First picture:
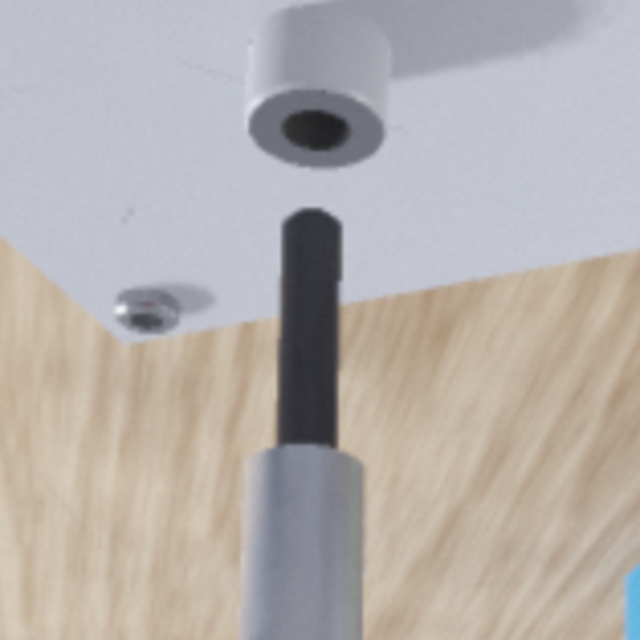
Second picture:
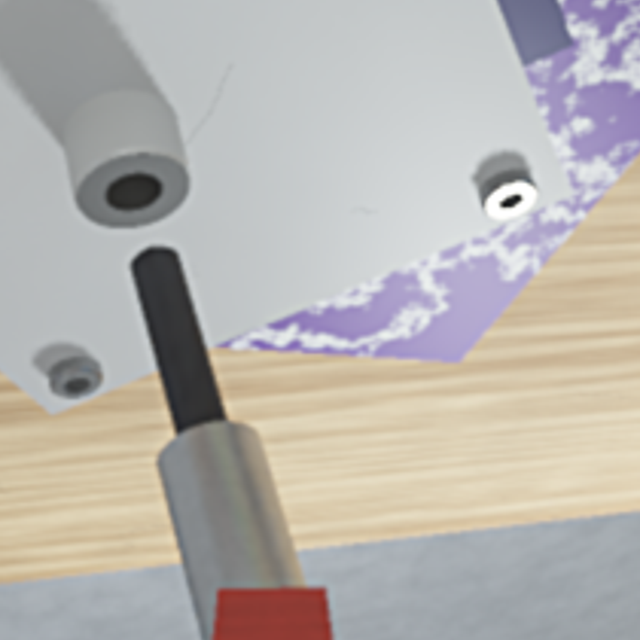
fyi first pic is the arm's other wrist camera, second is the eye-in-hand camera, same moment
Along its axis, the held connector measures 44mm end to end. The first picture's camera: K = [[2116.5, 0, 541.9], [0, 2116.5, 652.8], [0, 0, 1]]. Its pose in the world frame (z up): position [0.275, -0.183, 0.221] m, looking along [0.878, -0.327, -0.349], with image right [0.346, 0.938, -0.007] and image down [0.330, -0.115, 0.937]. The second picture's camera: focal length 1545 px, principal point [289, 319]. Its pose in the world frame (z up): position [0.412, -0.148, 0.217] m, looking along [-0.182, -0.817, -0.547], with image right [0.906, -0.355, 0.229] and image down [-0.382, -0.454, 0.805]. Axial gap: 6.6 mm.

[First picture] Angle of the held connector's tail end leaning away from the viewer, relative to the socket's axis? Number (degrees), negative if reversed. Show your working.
If it were straight, the held connector would be seen about 58° from end-on
It's seen about 60° from end-on
Its tail end leans 60 - 58 = 2° away from the viewer, so its tip points toward the viewer
Answer: 2
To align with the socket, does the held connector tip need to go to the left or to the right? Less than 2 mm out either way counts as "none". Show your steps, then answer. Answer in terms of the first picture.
Tip at [312, 218], socket at [316, 130]
Gap along the axis ≈ 6.6 mm
Pushed straight in, it lands at [317, 132]
Its miss has a component of 0.7 px to the right
Scale that way ≈ 14.97 px/mm
Offset = 0.7 / 14.97 = 0.0 mm
Answer: none
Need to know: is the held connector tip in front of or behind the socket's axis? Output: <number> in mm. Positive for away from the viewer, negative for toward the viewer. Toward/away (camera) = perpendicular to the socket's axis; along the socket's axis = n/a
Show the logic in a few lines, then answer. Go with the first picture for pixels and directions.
The first picture: tip at [312, 218], socket at [316, 130]
The second picture: tip at [153, 256], socket at [133, 191]
Let g be the gap along the axis, d the offset away from the first picture's camera, and s the offset to the right in the first picture
s ≈ 0.0 mm
In the first picture it looks 5.7 mm out along the axis: 0.83 g + 0.56 d = 5.7
In the second picture it looks 0.3 mm across the axis (right is positive): 0.99 d + 0.17 s = 0.3
Solving: g = 6.7 mm, d = 0.3 mm
Answer: 0.3
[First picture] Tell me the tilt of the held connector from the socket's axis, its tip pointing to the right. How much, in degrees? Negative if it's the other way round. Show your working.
Tip at [312, 218]
20 mm back along its center line: [304, 498]
If it were straight, that would be at [298, 493]
The difference has a component of 6.8 px to the right
At about 15.95 px/mm, that's 6.8 / 15.95 = 0.4 mm
Its tail end leans asin(0.4 / 20) = 1° that way, so its tip points to the left
Answer: -1
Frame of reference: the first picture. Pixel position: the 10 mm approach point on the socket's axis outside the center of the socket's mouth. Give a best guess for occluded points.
[309, 259]
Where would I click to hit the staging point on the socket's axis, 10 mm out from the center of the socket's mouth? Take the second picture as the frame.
[156, 292]
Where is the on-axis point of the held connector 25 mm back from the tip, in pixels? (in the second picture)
[233, 538]
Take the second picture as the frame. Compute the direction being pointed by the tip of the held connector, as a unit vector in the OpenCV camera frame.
[-0.27, -0.79, 0.56]
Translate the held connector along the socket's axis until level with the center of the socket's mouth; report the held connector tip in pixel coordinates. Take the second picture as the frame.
[138, 191]
